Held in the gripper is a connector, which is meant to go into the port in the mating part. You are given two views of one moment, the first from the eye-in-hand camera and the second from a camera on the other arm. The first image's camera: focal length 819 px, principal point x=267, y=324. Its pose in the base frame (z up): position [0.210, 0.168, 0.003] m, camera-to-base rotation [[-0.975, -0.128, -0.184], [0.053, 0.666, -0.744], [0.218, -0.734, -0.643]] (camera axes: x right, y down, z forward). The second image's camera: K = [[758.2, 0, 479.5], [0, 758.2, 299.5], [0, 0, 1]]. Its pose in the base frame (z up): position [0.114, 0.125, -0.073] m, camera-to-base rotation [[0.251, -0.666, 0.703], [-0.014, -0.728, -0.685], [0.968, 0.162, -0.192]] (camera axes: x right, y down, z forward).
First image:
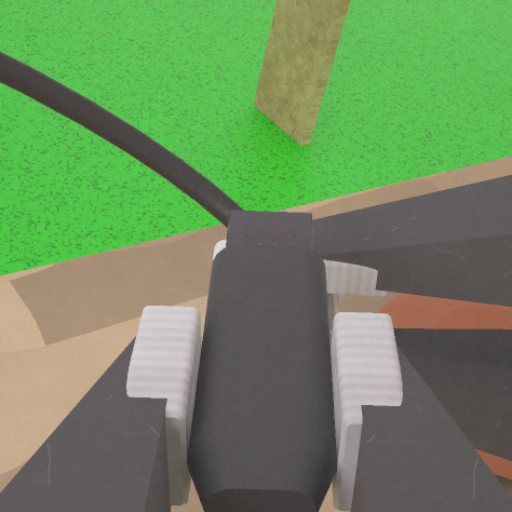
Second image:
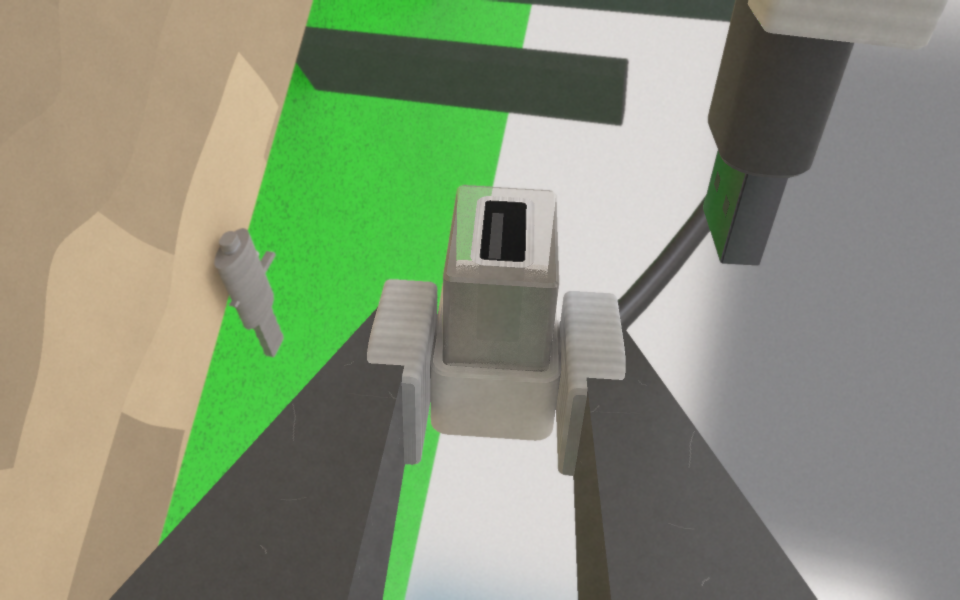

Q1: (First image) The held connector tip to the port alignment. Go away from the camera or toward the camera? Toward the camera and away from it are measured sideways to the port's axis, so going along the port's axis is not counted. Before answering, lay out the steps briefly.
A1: The first image: leading end at x=270, y=223, port at x=273, y=358
The second image: leading end at x=729, y=236, port at x=504, y=229
Let g be the gap along the axis, d the offset away from the first image's camera, and s the offset to the right in the first image
s ≈ -1.1 mm
In the first image it looks -19.8 mm out along the axis: 0.67 g + 0.75 d = -19.8
In the second image it looks 26.7 mm across the axis (right is positive): -1.0 d + 0.01 s = 26.7
Solving: g = 0.3 mm, d = -26.7 mm
Final answer: Away
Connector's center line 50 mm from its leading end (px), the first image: x=261, y=493
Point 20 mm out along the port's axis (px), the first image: x=271, y=448
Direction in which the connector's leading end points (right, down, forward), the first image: [0.02, -0.63, 0.77]
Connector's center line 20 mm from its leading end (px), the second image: x=776, y=73
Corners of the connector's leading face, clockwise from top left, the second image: x=701, y=208, x=738, y=210, x=760, y=267, x=719, y=265
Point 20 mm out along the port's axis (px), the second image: x=514, y=65
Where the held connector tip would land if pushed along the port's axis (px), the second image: x=729, y=237
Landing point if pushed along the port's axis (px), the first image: x=270, y=223

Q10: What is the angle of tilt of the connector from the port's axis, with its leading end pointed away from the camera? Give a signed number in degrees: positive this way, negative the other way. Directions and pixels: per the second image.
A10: 0
